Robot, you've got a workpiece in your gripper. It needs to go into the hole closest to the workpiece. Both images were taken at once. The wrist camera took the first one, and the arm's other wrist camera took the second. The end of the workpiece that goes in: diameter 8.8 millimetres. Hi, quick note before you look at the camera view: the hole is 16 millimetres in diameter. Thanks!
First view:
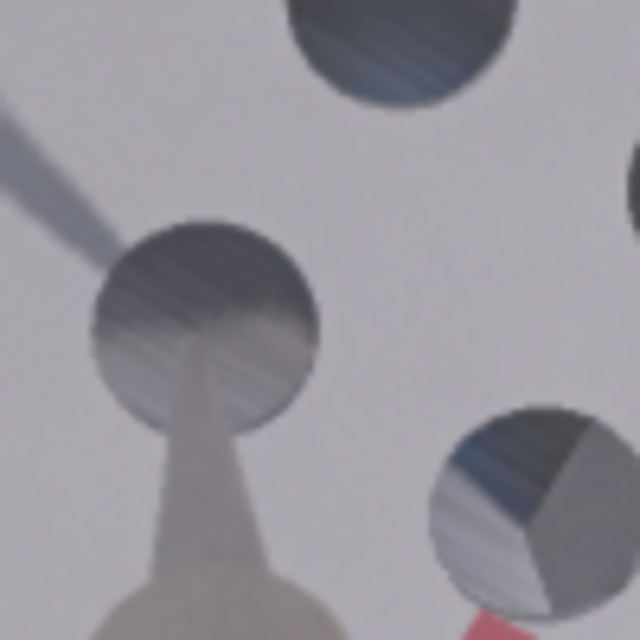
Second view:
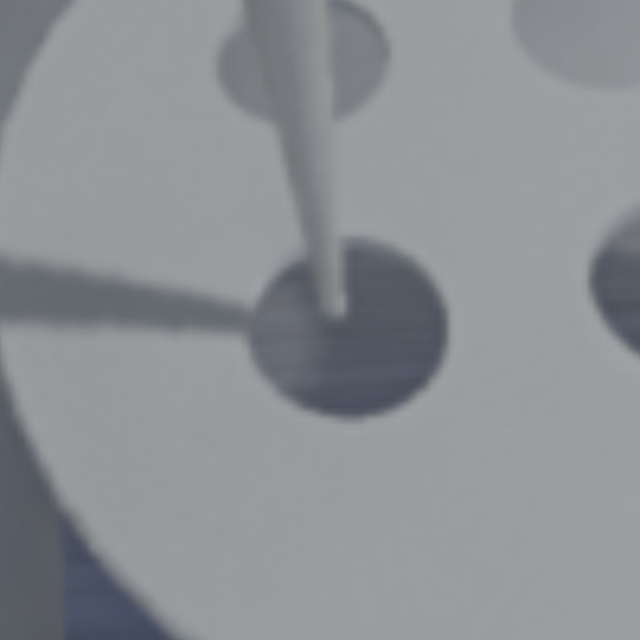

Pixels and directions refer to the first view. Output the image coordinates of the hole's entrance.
[205, 331]
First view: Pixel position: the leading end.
[192, 344]
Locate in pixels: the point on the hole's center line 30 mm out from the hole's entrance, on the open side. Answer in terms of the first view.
[223, 498]
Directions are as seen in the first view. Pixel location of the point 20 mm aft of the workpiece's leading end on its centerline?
[201, 451]
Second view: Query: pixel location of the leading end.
[333, 308]
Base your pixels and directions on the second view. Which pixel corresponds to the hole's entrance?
[346, 323]
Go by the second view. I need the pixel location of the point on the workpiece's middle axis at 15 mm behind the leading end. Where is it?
[311, 170]
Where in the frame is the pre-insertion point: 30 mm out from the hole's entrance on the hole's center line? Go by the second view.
[304, 39]
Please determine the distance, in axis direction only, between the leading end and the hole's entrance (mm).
2.5 mm
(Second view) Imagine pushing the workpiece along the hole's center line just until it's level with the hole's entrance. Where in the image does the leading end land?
[336, 329]
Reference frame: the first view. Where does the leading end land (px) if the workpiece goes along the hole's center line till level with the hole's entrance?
[191, 332]
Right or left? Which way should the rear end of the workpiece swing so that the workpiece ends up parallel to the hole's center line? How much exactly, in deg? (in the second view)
0°
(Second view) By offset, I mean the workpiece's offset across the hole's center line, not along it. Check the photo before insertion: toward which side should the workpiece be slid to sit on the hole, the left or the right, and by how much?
The right, 0.8 mm
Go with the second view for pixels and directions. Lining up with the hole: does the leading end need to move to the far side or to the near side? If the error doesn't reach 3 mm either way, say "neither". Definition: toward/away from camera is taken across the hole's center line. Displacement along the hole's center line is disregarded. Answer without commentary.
neither
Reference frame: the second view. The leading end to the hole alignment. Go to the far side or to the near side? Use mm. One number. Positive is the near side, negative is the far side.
-0.5
